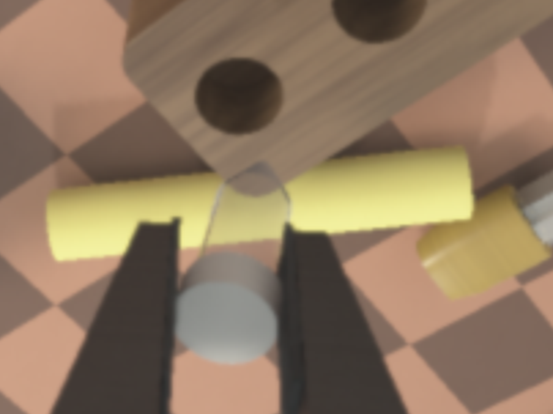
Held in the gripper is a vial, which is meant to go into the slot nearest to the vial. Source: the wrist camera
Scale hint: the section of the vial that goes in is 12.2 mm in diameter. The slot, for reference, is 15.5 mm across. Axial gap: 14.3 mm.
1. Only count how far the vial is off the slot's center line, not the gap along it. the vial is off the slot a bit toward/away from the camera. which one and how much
away, 5 mm
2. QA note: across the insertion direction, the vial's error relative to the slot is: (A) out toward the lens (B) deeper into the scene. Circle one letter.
B
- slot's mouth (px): (239, 97)
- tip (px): (262, 168)
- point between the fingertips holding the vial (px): (229, 256)
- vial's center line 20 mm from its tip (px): (245, 239)
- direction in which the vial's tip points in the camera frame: [0.18, -0.57, 0.80]
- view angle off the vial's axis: 33°
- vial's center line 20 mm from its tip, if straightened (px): (265, 241)
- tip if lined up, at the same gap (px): (239, 141)
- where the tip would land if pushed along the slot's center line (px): (260, 122)
